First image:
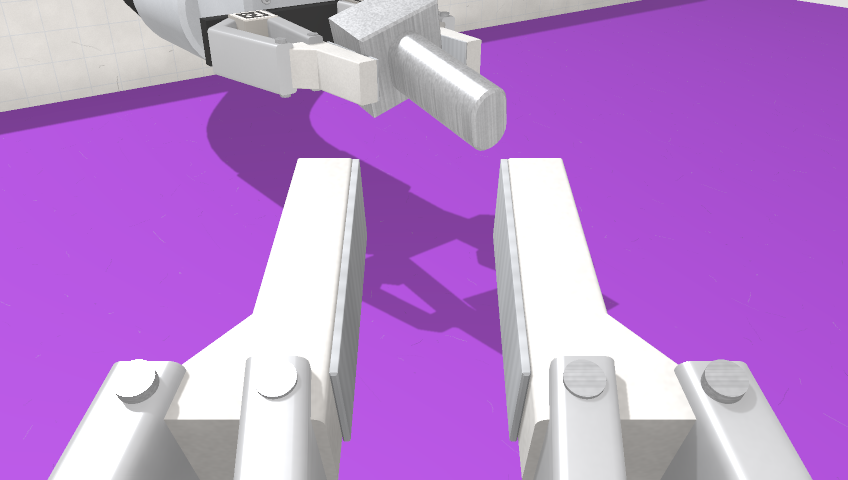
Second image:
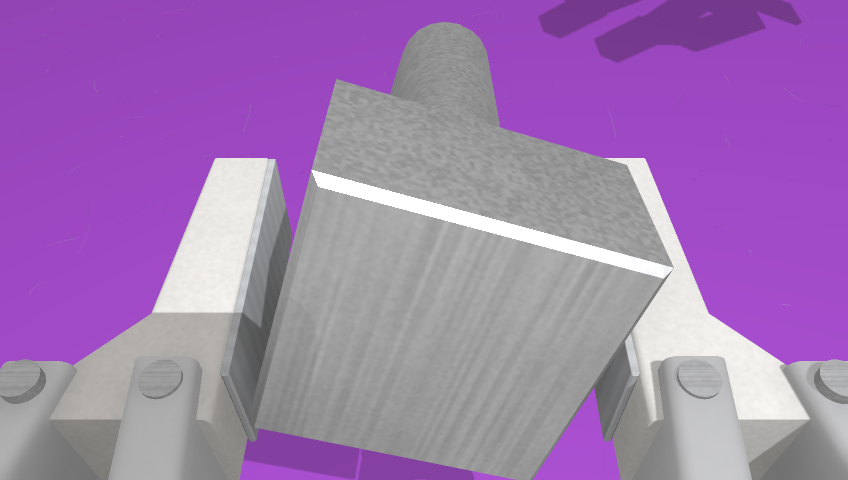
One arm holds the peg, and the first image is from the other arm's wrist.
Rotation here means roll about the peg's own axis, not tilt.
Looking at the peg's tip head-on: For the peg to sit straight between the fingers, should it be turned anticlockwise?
No
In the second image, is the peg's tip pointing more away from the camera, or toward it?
Away
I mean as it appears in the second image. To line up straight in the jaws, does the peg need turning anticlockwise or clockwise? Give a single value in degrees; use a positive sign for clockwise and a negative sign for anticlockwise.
-18
